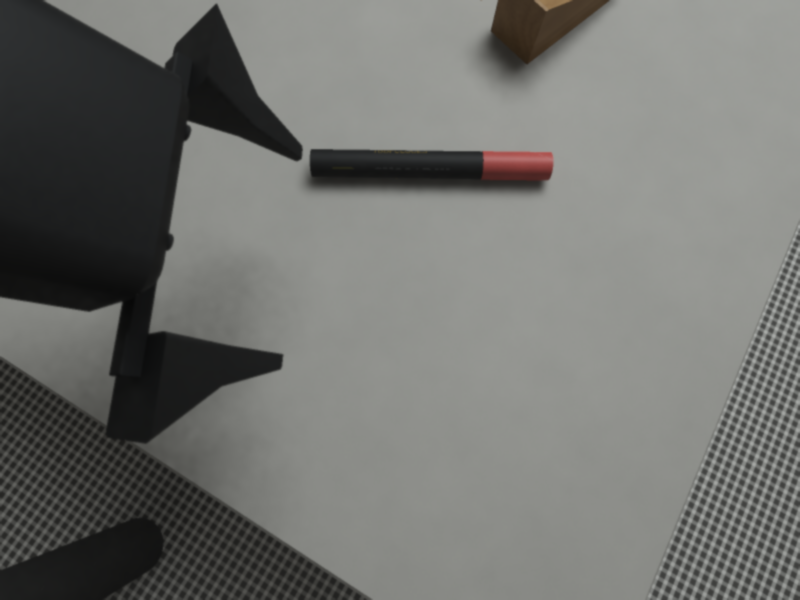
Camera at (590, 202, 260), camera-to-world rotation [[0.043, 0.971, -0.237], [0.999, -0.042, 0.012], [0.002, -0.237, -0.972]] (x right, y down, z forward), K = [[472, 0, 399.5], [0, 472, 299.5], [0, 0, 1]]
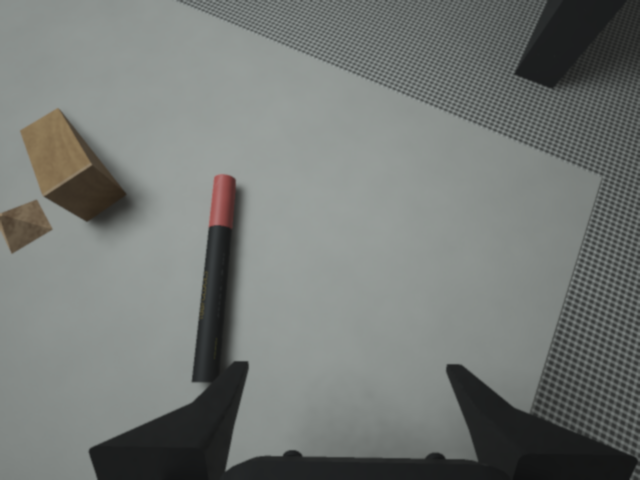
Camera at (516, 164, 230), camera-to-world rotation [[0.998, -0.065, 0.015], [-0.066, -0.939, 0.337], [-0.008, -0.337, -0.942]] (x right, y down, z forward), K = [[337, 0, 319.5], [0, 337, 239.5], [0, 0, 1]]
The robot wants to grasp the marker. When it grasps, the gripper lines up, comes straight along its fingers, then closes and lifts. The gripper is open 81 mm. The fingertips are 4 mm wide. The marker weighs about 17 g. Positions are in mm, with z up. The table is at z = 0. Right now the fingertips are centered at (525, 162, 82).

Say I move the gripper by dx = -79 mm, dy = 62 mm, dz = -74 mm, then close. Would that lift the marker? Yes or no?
Yes
